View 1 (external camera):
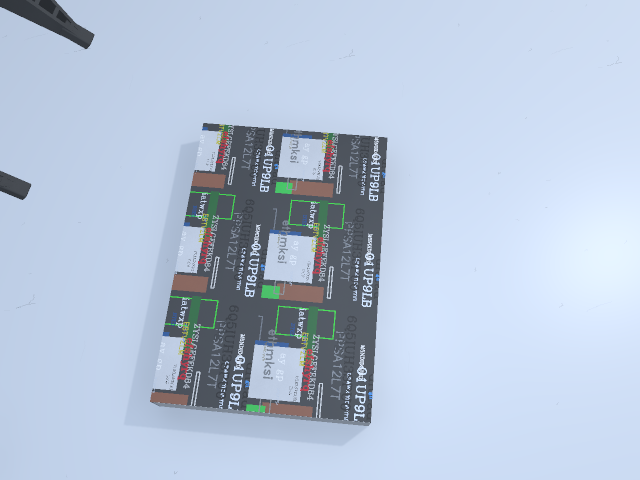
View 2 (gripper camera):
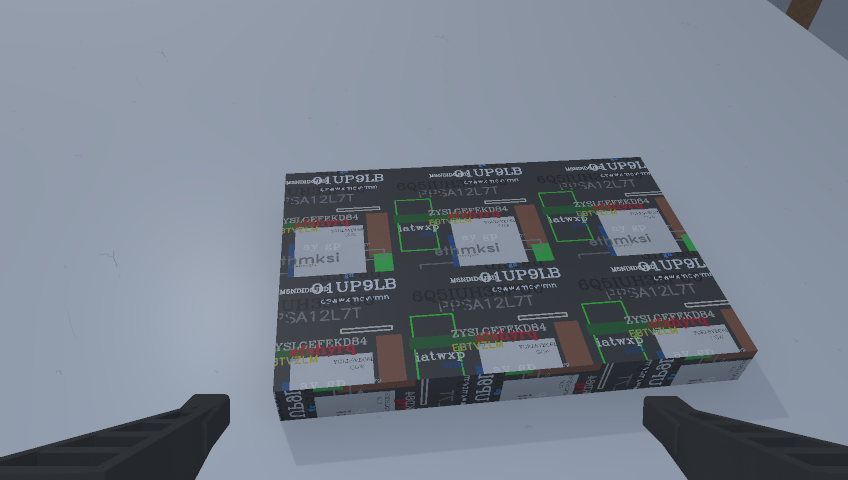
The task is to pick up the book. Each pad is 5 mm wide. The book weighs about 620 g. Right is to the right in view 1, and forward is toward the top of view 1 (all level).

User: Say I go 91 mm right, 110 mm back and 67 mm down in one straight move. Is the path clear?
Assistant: Yes.
